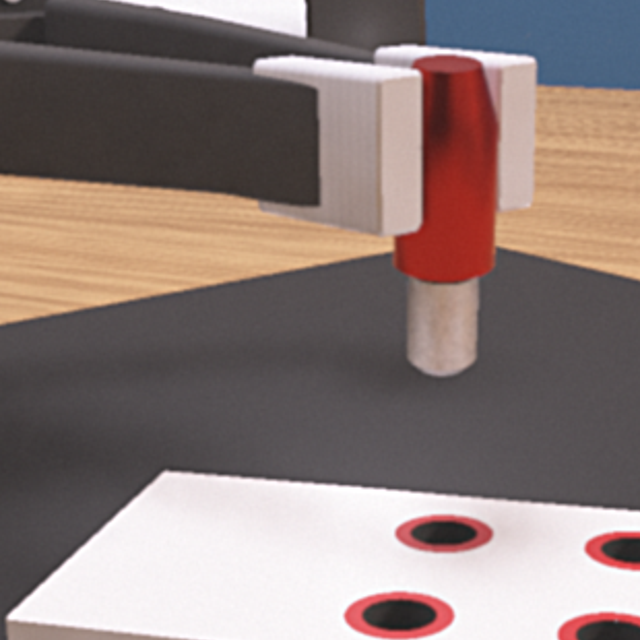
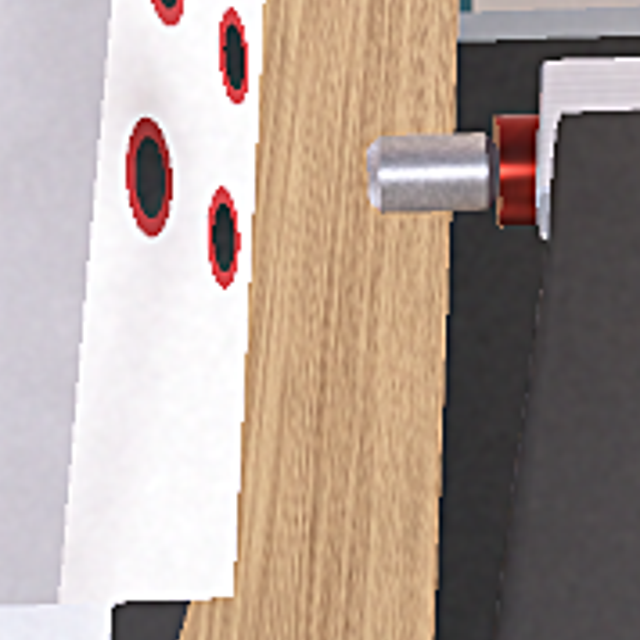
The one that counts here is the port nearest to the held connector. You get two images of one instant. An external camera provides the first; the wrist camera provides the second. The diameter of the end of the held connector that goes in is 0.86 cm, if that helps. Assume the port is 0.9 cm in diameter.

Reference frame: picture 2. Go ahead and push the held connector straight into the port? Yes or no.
No. Tilt the held connector's rear end 8.9° nearer to the camera, pivoting on its leading end. Move the held connector 0.6 mm toward the top of the picture and 1.1 mm nearer to the camera. Then slide it straight in.
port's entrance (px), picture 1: (443, 533)
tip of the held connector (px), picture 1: (441, 364)
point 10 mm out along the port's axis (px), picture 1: (444, 462)
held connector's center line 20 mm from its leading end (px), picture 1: (444, 215)
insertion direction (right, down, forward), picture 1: [0.00, 0.95, 0.31]
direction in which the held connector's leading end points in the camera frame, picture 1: [-0.01, 0.89, 0.45]
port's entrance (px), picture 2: (149, 177)
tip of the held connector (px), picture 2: (369, 175)
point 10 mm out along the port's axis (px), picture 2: (242, 174)
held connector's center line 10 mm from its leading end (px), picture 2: (460, 172)
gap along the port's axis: 23.5 mm
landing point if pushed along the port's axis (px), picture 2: (154, 182)
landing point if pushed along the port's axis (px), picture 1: (440, 536)
